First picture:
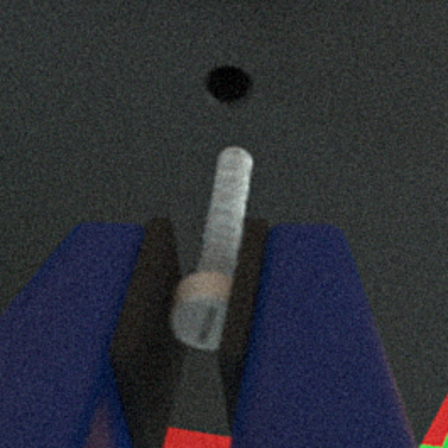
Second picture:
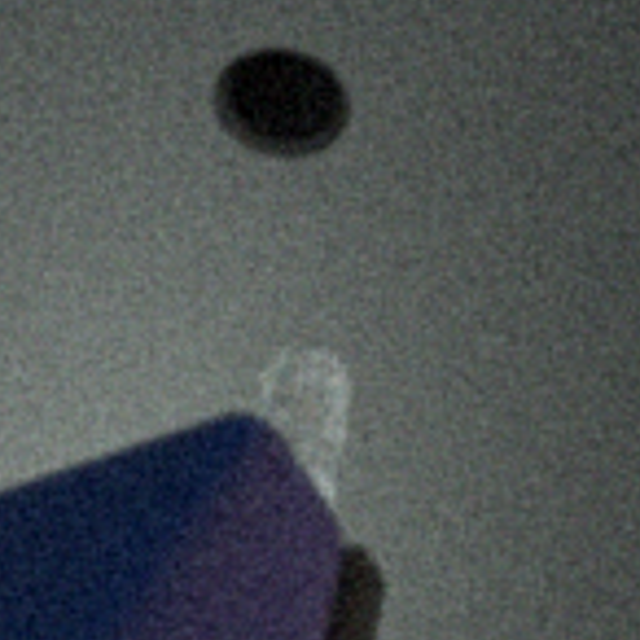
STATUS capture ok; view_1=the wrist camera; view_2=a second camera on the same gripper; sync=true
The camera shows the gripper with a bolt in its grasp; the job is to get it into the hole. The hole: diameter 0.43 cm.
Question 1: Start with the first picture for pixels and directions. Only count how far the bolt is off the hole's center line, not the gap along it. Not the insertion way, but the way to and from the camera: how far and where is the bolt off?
1.8 mm too close to the camera

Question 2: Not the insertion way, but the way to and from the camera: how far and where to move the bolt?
1.8 mm farther from the camera

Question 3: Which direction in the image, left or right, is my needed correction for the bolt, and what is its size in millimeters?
Left, 1.0 mm

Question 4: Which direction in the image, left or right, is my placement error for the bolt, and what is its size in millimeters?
Right, 1.0 mm

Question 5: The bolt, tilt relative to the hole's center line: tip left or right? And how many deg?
4 degrees right

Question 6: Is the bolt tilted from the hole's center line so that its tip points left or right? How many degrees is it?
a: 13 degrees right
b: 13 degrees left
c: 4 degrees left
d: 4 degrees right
d

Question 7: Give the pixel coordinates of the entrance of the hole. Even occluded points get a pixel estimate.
[228, 87]

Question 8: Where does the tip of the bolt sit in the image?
[235, 160]

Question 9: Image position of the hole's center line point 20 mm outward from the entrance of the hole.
[221, 208]

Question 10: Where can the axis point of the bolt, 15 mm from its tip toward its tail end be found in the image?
[216, 268]

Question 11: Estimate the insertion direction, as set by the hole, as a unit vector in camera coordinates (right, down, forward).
[-0.10, -0.64, 0.76]

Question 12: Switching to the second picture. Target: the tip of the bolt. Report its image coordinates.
[308, 381]

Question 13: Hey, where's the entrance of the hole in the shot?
[281, 104]

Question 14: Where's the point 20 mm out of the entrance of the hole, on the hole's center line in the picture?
[236, 467]

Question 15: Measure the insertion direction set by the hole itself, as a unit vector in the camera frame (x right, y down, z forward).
[-0.04, -0.73, 0.68]

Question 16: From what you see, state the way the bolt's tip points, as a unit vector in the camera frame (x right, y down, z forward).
[-0.01, -0.68, 0.73]

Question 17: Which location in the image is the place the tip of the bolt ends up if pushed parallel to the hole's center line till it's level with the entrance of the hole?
[336, 114]

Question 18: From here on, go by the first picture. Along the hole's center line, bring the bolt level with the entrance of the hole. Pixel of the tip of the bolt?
[238, 72]
